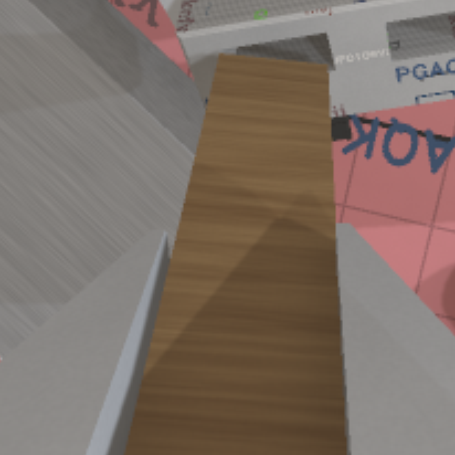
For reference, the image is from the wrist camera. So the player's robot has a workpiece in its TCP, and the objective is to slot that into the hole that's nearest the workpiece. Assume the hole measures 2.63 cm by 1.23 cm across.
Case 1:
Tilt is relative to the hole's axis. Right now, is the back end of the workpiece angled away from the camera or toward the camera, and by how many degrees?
Toward the camera, 13.4 degrees

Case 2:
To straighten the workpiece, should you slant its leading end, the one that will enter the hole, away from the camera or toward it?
toward

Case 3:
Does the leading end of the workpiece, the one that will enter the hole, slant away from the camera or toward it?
away

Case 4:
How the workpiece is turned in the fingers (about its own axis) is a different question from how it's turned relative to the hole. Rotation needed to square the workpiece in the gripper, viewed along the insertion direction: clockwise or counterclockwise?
Counterclockwise

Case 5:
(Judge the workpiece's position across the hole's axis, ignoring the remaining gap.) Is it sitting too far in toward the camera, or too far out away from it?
Too far out away from it

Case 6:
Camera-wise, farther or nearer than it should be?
Farther

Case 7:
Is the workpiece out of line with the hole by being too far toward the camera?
No

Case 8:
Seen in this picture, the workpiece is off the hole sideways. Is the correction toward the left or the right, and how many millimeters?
Toward the right, 1.5 mm

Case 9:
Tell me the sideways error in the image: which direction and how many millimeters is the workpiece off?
Left, 1.5 mm

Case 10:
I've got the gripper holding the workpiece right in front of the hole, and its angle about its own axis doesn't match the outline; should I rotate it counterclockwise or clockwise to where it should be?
Rotate it 18.5° counterclockwise.

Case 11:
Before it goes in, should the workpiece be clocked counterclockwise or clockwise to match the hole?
counterclockwise

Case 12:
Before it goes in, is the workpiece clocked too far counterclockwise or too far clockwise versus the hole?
clockwise
